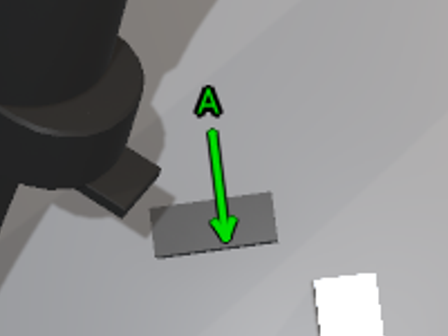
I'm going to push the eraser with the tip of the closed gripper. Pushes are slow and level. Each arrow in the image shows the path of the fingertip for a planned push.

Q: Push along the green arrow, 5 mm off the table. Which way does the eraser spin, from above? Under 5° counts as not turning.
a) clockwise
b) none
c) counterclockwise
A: a
